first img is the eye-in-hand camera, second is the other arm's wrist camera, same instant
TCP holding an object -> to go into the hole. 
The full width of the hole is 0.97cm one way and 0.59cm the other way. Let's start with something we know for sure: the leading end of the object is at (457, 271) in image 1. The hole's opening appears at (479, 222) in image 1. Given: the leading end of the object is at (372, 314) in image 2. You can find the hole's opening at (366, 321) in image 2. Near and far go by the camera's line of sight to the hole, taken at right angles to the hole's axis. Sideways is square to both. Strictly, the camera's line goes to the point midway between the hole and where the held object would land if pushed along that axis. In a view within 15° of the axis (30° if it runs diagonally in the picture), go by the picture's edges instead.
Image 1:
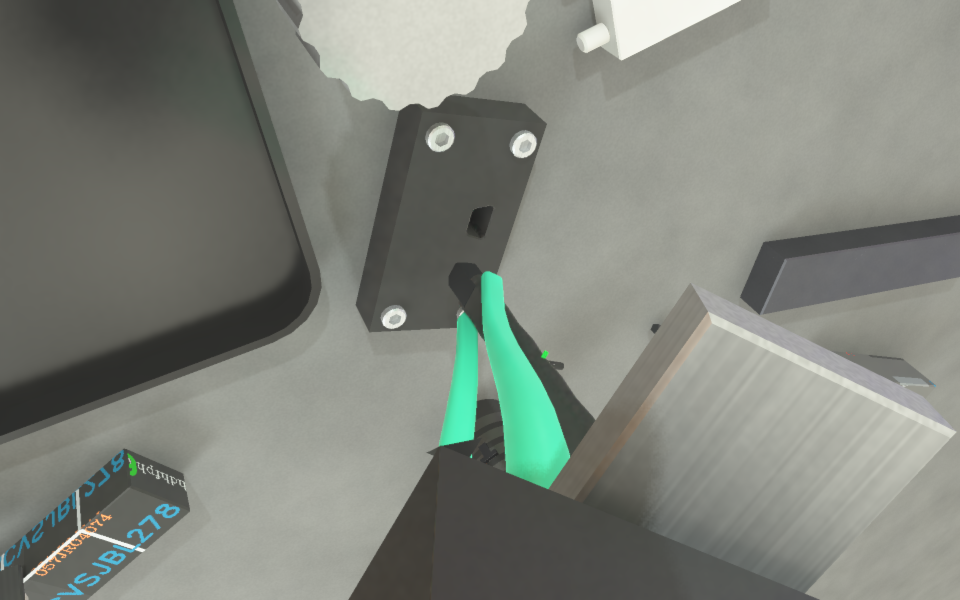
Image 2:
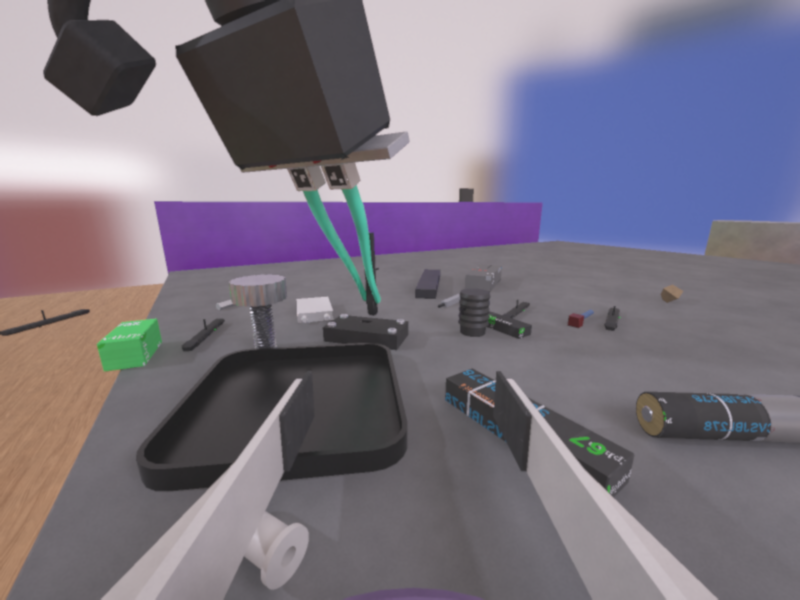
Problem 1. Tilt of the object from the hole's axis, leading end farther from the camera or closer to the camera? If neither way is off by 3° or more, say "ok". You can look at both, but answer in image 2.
ok
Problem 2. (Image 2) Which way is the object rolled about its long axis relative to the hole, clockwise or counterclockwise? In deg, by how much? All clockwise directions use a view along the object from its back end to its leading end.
13° clockwise
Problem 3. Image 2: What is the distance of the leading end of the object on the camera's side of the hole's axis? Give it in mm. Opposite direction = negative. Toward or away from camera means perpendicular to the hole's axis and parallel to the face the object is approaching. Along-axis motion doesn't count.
+10.9
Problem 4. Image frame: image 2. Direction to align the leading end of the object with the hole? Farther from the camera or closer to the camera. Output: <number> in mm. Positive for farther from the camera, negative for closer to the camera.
+10.9
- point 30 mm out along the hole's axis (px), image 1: (533, 289)
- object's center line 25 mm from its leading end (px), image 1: (500, 330)
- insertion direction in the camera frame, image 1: [-0.41, -0.58, 0.70]
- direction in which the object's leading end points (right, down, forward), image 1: [-0.42, -0.56, 0.71]
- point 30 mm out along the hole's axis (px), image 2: (365, 286)
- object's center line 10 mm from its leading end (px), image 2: (371, 303)
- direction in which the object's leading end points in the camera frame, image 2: [0.02, 0.96, 0.27]
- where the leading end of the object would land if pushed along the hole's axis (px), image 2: (372, 325)
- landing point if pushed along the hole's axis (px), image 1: (443, 251)
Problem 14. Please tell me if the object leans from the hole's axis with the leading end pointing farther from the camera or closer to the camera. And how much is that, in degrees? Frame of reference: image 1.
1° farther
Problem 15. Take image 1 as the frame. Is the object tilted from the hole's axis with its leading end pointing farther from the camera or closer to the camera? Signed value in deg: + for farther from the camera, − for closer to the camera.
+1
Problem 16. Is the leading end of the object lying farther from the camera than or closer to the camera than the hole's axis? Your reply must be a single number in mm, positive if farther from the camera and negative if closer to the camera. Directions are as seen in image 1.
+0.5
